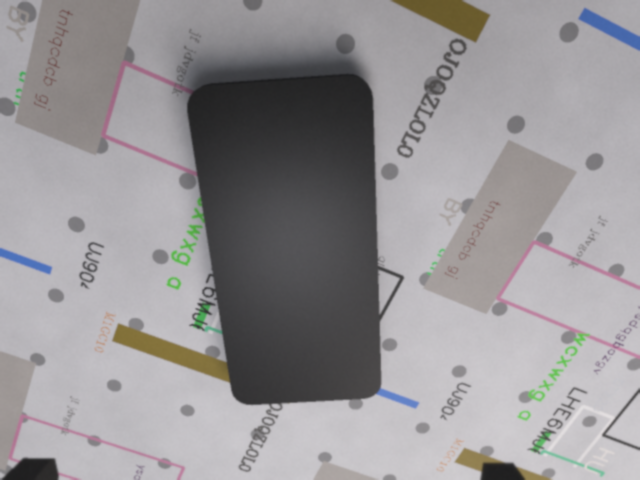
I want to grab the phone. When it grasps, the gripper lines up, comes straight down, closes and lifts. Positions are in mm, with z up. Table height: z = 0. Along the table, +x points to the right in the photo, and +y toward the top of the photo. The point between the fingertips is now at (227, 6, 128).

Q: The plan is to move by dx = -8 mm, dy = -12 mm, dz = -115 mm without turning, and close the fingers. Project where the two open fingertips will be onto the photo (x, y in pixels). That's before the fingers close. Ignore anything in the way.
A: (165, 285) and (386, 288)

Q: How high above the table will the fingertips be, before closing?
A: 13 mm

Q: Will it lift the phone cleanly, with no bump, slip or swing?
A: No.

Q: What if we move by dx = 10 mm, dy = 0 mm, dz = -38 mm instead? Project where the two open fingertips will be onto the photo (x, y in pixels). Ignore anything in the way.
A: (151, 368) and (480, 372)

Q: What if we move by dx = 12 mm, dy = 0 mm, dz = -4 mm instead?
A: (113, 455) and (526, 459)
